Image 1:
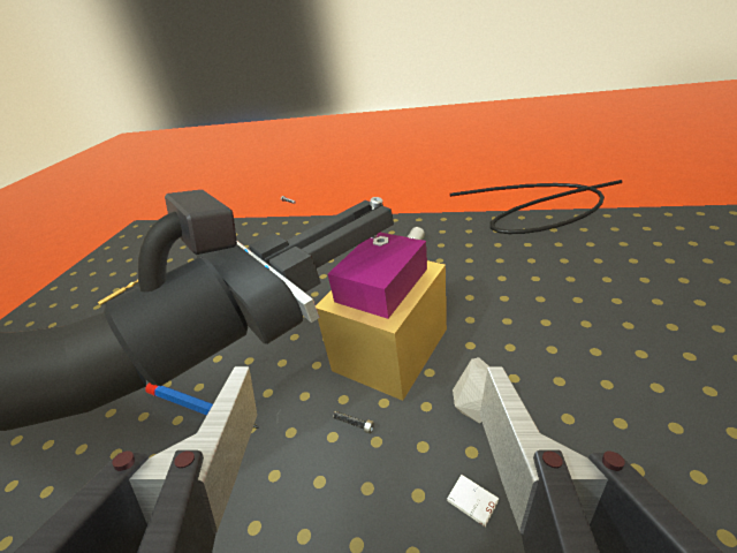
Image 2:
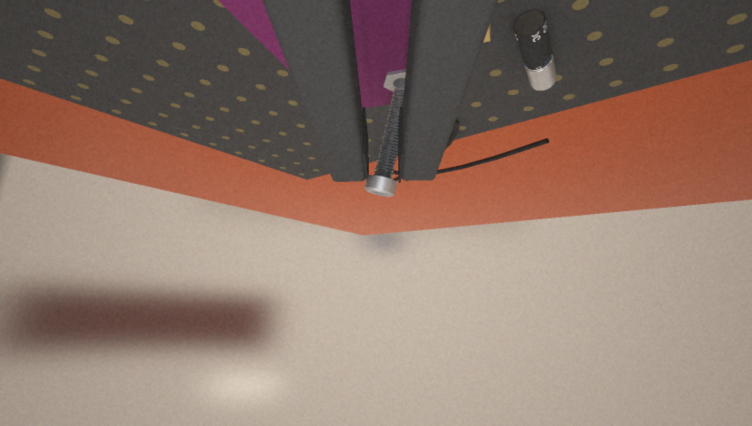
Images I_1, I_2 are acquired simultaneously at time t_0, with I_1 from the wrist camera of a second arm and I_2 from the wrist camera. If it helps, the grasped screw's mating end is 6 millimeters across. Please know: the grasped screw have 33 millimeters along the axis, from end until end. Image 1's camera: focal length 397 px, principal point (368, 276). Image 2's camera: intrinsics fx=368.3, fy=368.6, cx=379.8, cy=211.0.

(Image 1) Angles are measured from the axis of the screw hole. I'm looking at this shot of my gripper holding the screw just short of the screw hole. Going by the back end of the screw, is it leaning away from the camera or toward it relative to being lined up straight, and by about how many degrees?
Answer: Toward the camera, 4.1°
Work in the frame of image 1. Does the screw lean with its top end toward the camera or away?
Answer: toward
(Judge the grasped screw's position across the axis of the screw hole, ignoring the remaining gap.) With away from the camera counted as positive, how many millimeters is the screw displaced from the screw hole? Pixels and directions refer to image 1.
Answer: -4.0 mm
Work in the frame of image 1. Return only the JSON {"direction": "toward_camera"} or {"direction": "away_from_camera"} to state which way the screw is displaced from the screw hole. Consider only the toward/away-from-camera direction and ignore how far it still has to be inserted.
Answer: {"direction": "toward_camera"}
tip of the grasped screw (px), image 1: (373, 236)
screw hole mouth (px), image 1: (380, 240)
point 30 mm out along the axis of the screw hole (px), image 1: (376, 207)
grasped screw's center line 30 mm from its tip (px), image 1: (376, 202)
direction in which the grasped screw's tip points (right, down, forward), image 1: [-0.08, 0.77, 0.63]
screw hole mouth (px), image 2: (402, 83)
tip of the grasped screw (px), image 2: (402, 91)
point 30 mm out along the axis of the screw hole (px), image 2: (398, 168)
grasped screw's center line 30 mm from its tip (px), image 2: (381, 184)
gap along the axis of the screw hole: 7.2 mm
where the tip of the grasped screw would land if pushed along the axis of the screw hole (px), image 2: (403, 71)
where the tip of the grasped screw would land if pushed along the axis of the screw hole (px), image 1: (374, 244)
